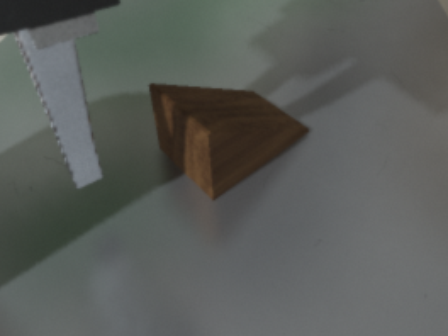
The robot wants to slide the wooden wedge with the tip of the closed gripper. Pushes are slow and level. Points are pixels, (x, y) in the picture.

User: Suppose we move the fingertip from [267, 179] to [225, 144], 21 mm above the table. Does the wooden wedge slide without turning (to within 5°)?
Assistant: No
